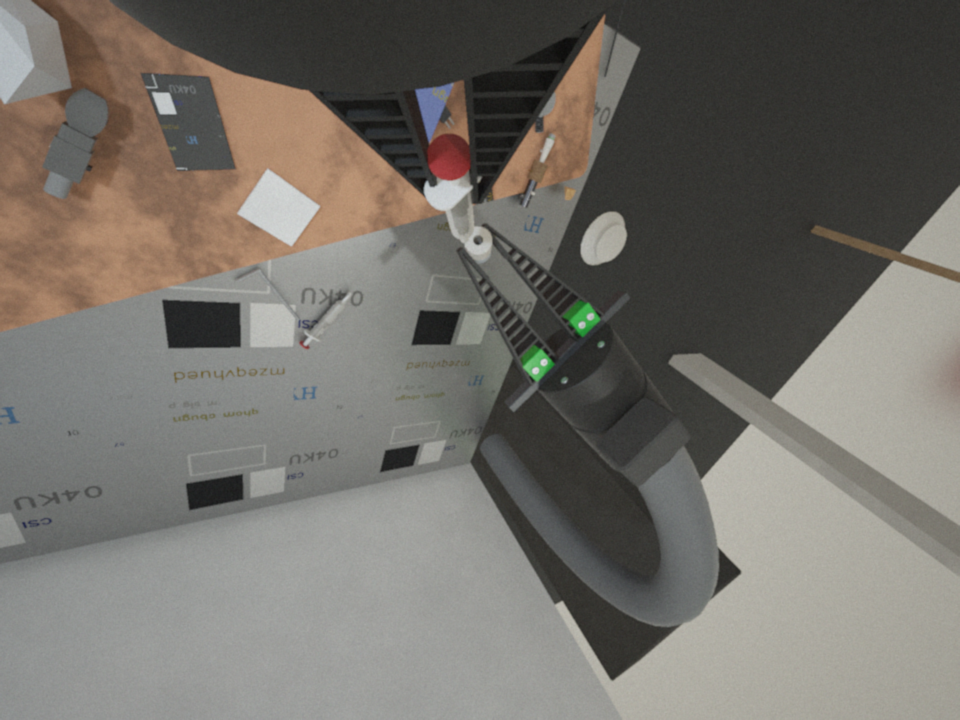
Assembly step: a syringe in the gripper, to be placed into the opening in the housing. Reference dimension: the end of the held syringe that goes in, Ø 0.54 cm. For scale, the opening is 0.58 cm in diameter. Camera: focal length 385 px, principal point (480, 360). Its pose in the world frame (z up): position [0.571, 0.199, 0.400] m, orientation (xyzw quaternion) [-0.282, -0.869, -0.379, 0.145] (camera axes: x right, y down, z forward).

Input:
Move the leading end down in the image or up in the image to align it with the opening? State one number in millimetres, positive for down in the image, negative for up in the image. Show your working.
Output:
Leading end at (464, 238), opening at (478, 240)
Gap along the axis ≈ 25.2 mm
Pushed straight in, it lands at (467, 251)
Its miss has a component of 11.4 px down in the image
Scale that way ≈ 1.81 px/mm
Offset = 11.4 / 1.81 = 6.3 mm
Answer: -6.3

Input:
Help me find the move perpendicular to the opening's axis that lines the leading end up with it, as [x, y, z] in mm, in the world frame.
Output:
[-8.7, -1.3, -0.6]

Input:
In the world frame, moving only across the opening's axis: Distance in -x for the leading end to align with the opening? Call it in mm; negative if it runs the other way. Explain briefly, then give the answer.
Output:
Move right ≈ 6.1 mm, along [-0.80, 0.37, 0.47]
Move down in the image ≈ -6.3 mm, along [0.60, 0.58, 0.56]
x: 6.1 × -0.8 + -6.3 × 0.6 = -8.7 mm
Answer: 8.7

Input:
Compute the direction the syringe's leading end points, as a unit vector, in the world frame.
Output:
[-0.07, 0.73, -0.68]

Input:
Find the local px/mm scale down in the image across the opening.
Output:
1.8

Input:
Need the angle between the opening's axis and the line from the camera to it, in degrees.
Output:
16
